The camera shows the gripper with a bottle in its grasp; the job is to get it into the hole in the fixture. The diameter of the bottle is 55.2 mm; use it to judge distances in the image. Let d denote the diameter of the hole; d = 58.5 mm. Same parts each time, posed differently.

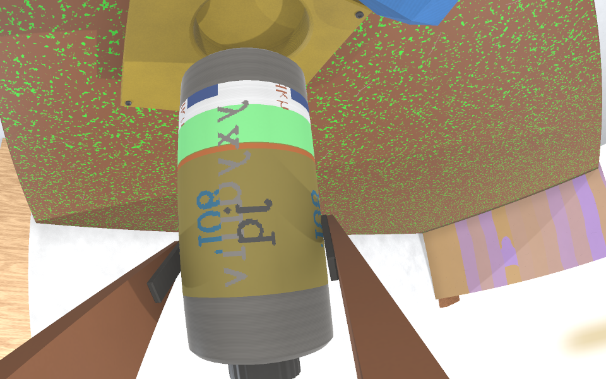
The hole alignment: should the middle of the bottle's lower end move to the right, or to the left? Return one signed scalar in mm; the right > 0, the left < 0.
5.7
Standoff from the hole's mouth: 31.1 mm

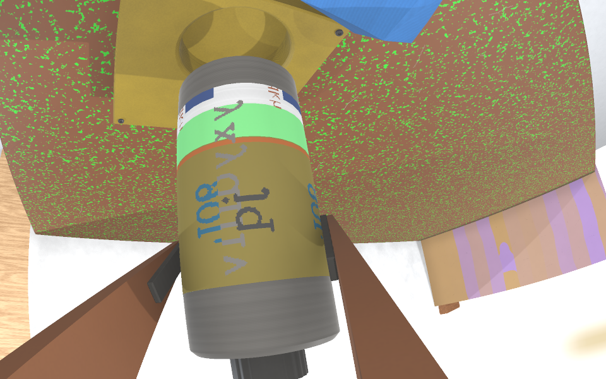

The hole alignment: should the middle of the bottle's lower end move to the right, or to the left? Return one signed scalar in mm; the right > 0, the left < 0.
0.0
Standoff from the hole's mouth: 27.1 mm

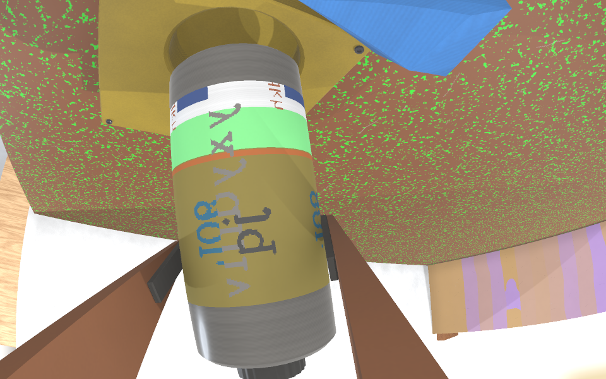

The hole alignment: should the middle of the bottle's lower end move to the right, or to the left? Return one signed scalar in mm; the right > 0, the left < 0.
-1.2
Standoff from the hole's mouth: 7.4 mm

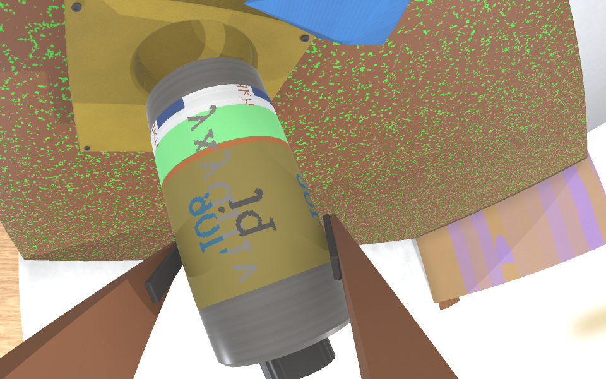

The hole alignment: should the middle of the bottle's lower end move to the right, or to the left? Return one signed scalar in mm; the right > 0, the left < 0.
-3.8
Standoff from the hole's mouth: 15.1 mm

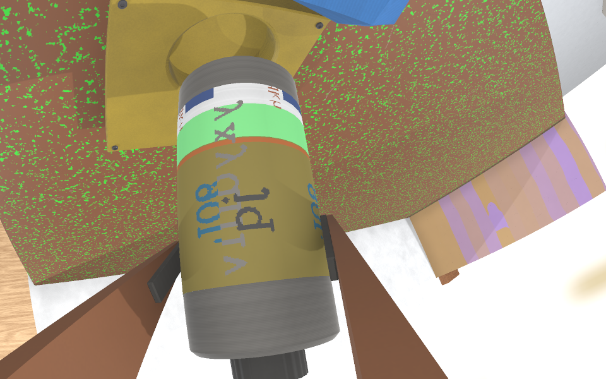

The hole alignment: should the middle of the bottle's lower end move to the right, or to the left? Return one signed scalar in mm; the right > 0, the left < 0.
-1.1
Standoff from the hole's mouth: 28.5 mm

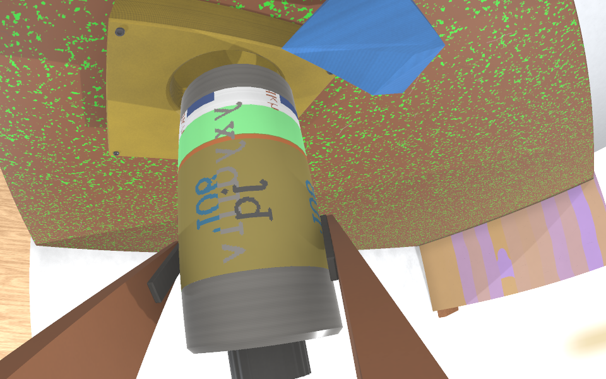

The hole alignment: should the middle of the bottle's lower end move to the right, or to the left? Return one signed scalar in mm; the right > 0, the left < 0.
-5.3
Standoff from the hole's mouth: 9.8 mm

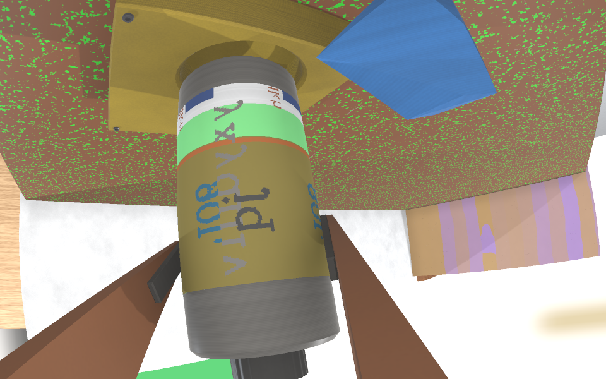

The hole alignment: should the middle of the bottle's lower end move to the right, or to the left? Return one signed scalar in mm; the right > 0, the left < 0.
1.9
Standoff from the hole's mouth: 6.4 mm

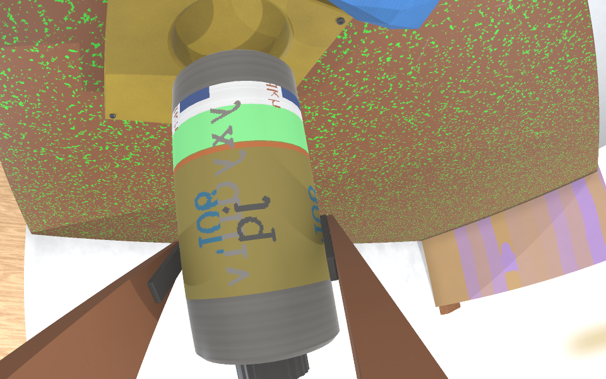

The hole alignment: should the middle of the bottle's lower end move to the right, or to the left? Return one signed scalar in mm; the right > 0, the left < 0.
-0.4
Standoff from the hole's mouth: 25.6 mm
